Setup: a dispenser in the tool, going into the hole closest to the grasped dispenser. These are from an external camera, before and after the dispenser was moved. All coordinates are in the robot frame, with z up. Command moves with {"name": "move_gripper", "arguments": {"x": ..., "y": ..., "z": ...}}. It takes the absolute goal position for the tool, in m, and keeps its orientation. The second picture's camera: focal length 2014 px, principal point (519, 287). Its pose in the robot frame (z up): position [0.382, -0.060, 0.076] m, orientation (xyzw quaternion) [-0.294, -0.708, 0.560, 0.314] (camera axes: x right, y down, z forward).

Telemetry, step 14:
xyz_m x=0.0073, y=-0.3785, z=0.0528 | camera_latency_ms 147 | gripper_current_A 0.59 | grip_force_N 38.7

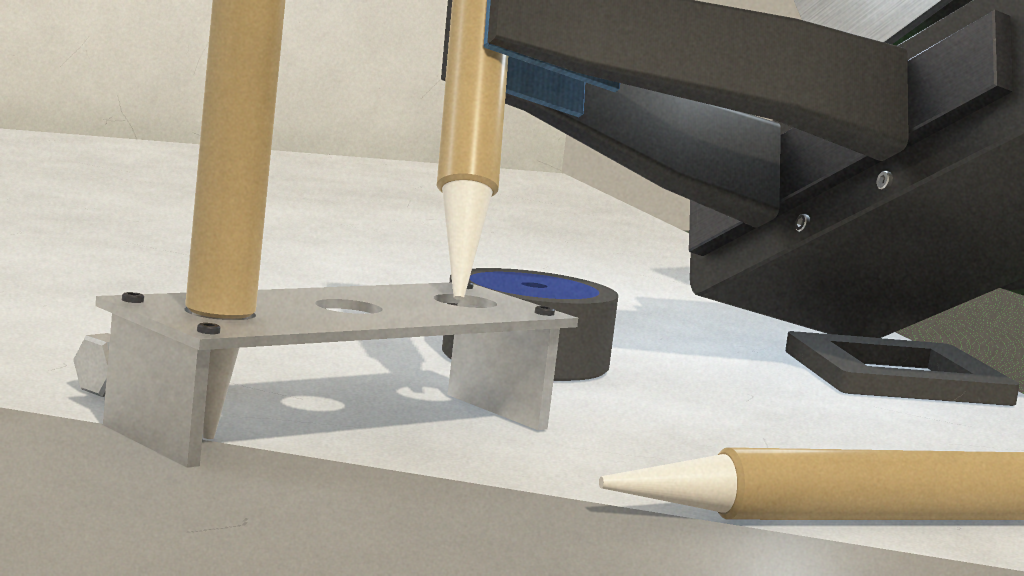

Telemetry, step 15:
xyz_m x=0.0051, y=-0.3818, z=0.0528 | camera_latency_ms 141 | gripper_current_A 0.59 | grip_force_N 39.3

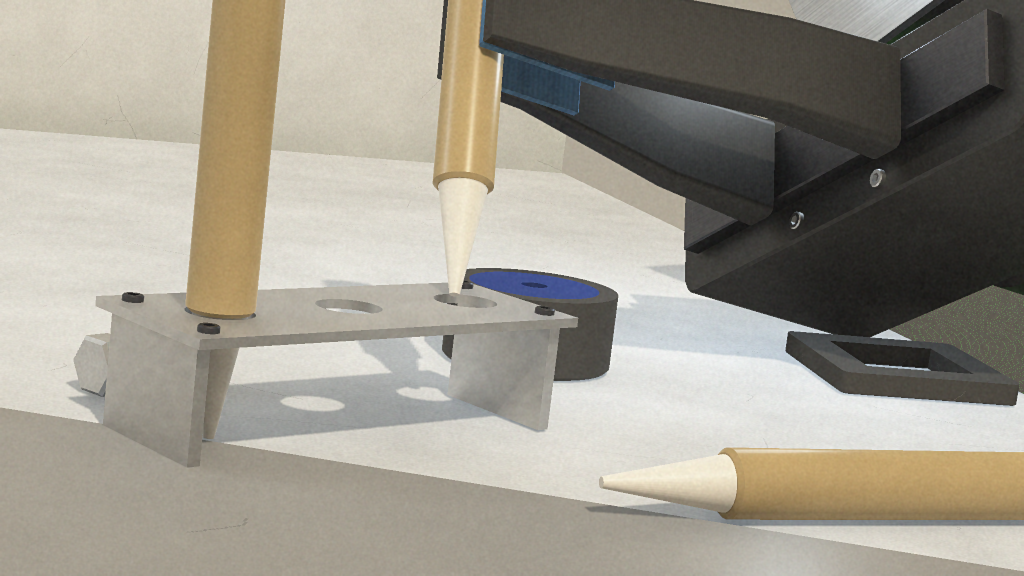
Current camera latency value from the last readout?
141 ms
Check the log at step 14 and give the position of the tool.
x=0.0073, y=-0.3785, z=0.0528
